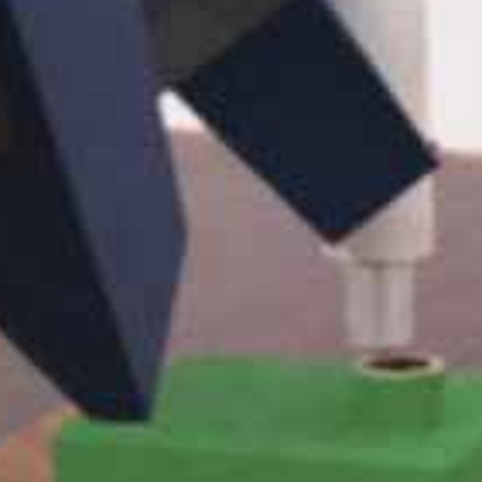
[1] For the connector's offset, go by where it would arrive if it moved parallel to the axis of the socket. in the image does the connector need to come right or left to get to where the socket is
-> right
